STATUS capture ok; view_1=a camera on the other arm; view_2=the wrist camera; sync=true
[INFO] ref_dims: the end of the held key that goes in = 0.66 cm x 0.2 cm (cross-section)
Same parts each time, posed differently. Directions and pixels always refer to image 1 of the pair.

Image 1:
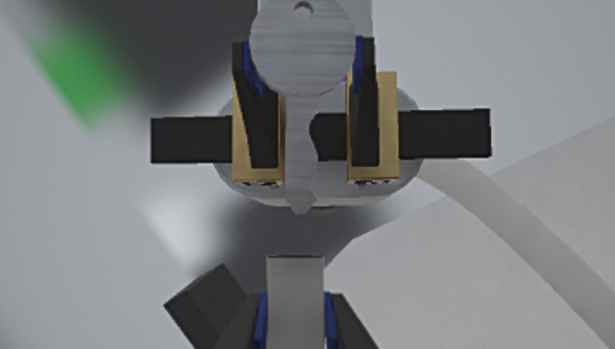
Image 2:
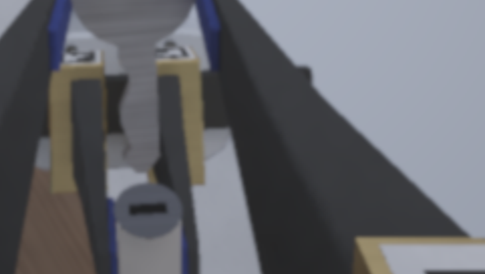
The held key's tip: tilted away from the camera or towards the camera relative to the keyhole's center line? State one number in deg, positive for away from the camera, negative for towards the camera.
3

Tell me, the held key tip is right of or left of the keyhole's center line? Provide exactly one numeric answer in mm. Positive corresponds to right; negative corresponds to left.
1.2

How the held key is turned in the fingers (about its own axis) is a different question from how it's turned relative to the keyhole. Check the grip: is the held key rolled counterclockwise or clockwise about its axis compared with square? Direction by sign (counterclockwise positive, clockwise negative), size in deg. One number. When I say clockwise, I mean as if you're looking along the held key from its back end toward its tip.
8

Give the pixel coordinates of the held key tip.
(300, 213)

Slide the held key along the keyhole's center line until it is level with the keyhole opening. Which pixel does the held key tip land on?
(301, 255)

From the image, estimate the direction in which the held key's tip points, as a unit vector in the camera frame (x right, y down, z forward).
[-0.01, 1.00, -0.02]

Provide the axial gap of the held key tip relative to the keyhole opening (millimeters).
8.5 mm

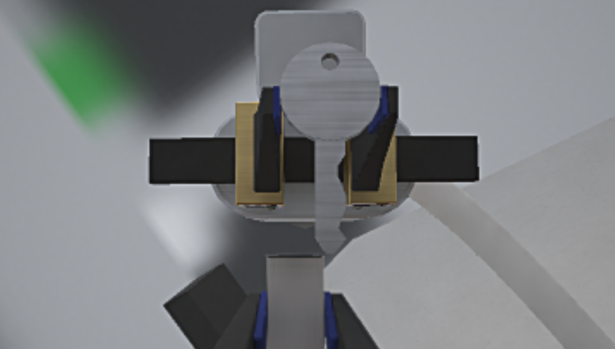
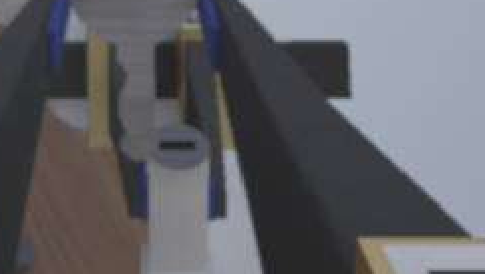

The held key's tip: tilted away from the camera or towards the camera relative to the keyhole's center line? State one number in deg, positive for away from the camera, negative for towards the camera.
-3

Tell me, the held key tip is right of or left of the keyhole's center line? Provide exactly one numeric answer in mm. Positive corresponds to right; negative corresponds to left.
7.4

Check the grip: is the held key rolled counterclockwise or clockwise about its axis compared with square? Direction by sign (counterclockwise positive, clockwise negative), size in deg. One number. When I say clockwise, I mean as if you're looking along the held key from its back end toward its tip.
-1

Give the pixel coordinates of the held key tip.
(330, 253)

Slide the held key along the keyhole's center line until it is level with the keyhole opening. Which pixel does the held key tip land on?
(330, 254)

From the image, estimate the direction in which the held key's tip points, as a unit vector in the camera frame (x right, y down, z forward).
[0.00, 0.99, -0.13]

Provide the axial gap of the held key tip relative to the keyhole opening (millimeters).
0.2 mm

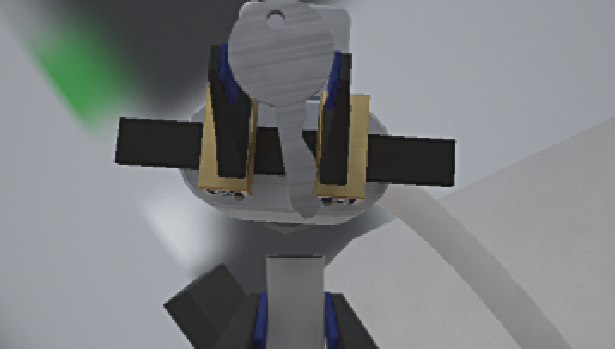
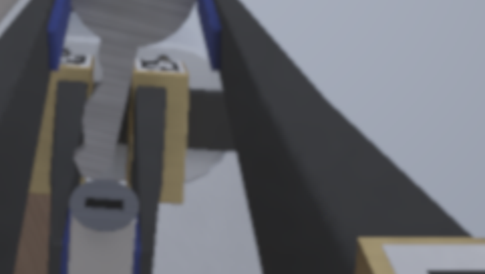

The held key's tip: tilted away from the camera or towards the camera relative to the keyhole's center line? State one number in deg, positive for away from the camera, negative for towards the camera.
6

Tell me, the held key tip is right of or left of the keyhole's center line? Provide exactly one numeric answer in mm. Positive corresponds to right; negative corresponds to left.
3.0

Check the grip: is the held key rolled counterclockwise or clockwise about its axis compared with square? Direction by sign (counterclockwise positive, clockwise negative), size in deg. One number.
1

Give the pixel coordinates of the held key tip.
(309, 218)

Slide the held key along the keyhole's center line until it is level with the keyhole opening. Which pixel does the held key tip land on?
(309, 254)

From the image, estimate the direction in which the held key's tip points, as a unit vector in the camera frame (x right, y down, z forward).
[0.17, 0.99, 0.03]

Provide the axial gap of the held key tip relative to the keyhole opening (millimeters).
7.7 mm
